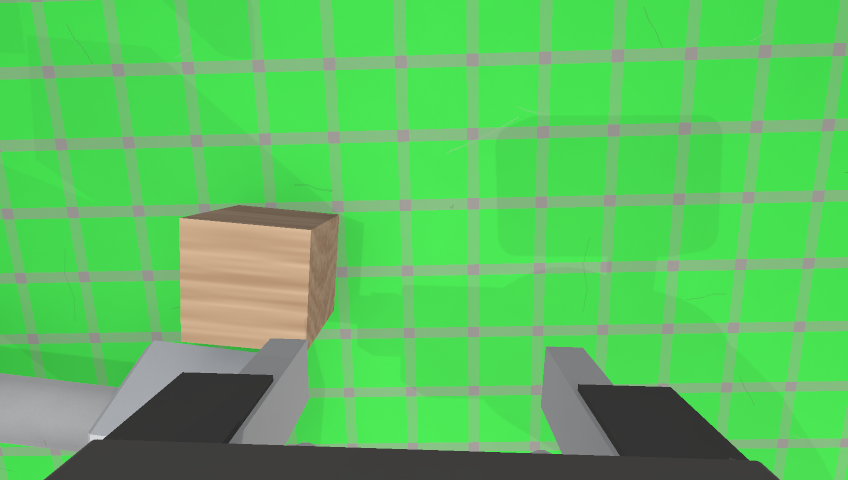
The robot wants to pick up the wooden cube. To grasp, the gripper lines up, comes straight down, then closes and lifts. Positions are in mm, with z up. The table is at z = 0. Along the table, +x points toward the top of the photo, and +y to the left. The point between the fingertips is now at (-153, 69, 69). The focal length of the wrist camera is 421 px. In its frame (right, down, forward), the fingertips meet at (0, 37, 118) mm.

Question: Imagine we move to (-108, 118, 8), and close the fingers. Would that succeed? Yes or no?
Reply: No
